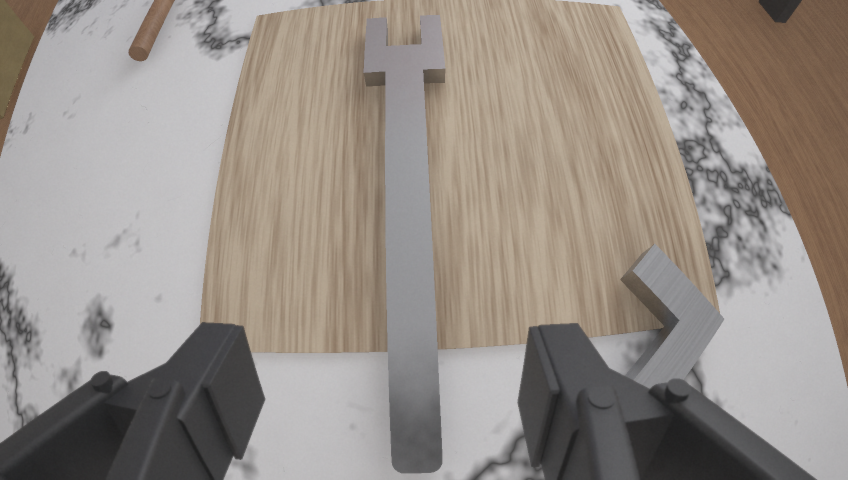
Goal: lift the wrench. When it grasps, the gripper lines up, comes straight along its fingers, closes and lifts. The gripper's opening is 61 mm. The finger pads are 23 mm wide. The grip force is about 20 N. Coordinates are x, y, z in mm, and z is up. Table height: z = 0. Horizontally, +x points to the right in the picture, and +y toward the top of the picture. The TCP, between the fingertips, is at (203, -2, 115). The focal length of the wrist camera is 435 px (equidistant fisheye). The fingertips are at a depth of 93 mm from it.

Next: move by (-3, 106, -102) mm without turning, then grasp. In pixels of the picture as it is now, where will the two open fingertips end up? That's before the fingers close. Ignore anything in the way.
(347, 174) and (463, 172)

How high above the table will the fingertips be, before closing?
13 mm

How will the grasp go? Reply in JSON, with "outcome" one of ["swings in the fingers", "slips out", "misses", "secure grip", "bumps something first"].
{"outcome": "secure grip"}

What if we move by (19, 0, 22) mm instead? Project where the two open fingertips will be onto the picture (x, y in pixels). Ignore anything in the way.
(308, 360) and (646, 349)

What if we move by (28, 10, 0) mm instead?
(374, 327) and (631, 319)
